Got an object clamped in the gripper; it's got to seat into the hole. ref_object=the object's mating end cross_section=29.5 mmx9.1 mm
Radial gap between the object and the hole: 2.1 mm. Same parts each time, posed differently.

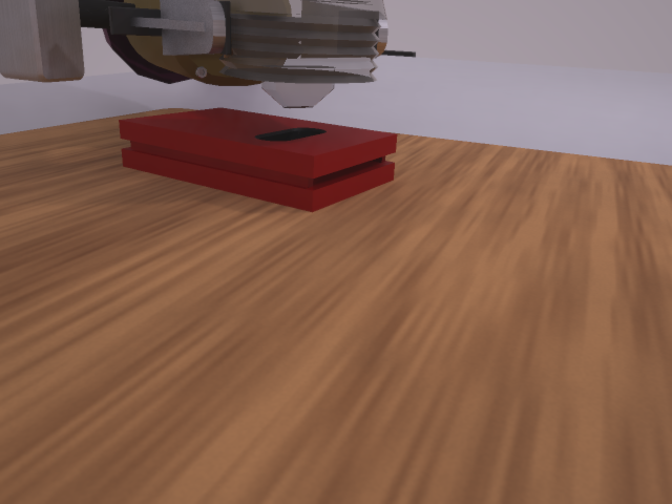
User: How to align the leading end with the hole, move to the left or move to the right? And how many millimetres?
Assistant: Left, 2 mm
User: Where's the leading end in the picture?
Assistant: (298, 107)

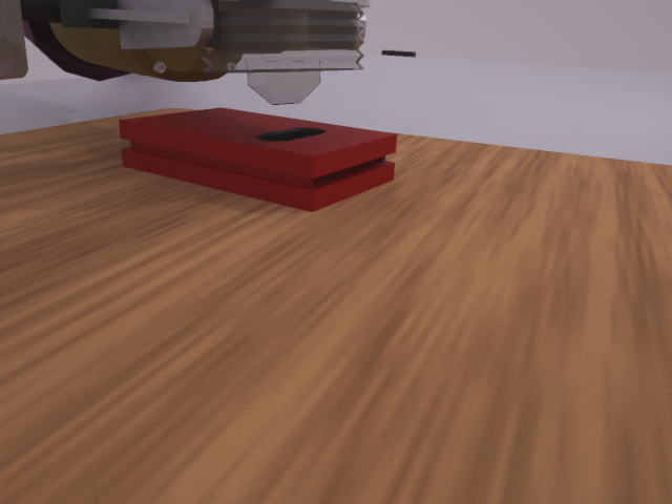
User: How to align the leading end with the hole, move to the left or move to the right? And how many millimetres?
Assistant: Right, 2 mm
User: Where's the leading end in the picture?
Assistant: (286, 103)

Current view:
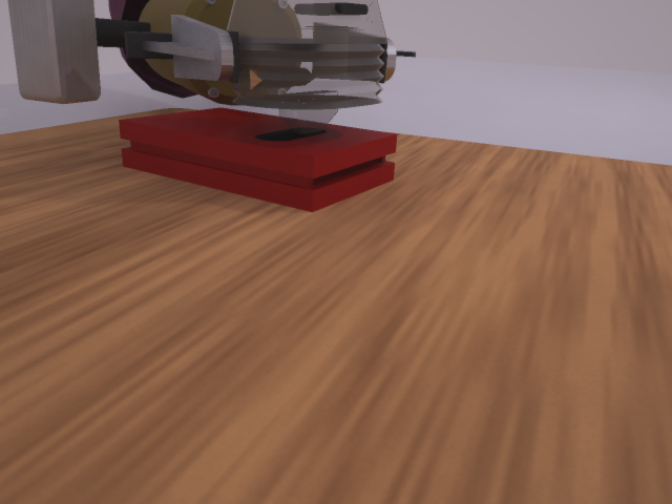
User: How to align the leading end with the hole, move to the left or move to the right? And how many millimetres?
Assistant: Left, 7 mm
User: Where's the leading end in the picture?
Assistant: (309, 132)

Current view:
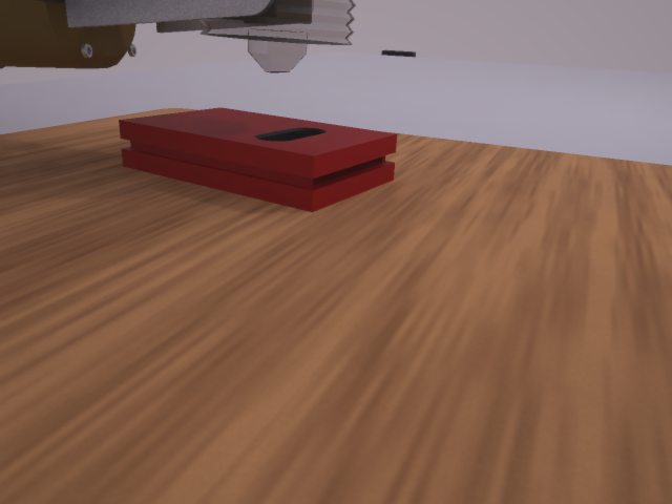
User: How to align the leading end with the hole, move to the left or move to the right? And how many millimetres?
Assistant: Right, 6 mm
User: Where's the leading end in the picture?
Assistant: (277, 72)

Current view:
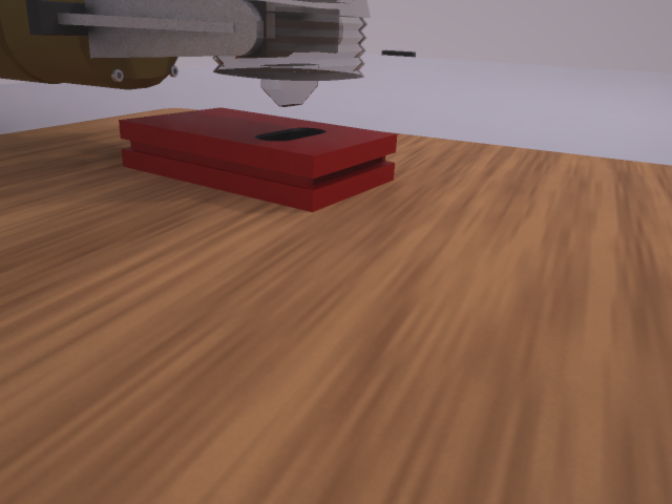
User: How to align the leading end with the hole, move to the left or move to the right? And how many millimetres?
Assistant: Right, 1 mm
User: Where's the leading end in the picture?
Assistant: (290, 105)

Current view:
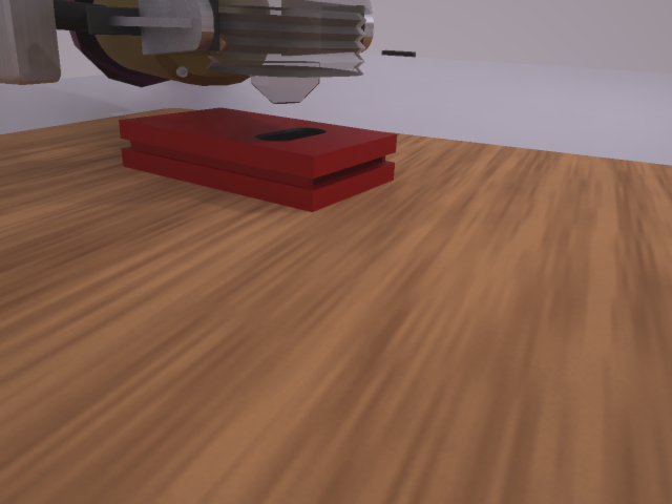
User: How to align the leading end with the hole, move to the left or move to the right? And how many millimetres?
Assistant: Right, 2 mm
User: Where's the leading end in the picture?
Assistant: (286, 102)
